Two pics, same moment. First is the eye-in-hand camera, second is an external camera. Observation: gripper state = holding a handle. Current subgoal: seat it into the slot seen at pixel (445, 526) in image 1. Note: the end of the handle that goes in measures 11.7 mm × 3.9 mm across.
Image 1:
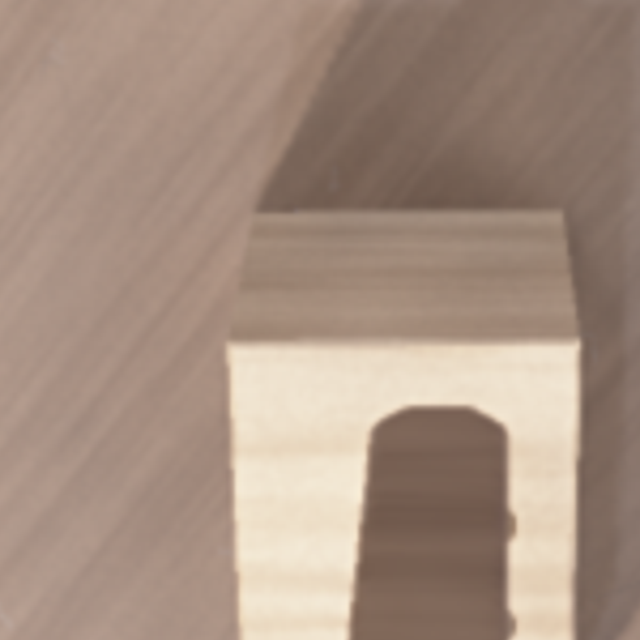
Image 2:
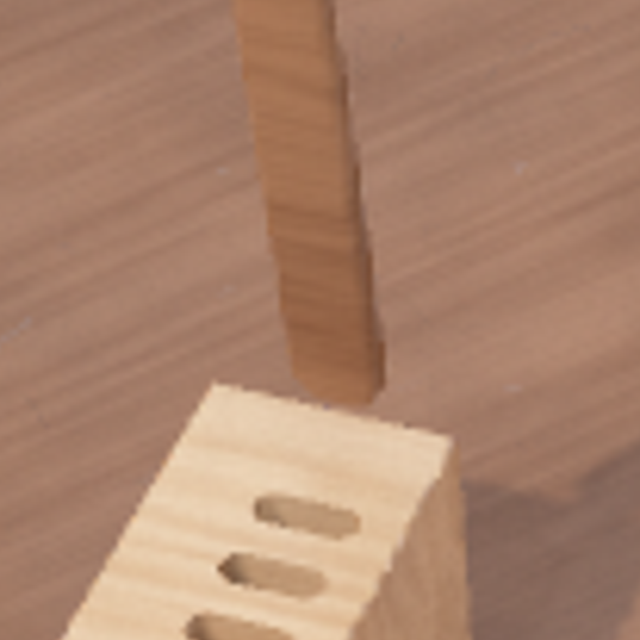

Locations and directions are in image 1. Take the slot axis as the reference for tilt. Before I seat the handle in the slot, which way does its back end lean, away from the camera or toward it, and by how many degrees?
Away from the camera, by 3 degrees.
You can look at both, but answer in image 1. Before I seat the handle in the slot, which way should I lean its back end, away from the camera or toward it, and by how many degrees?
Toward the camera, by 3 degrees.
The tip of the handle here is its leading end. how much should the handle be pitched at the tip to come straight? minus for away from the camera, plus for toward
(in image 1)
-3°
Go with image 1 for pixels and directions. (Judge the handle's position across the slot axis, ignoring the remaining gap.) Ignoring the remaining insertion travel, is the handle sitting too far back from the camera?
No.
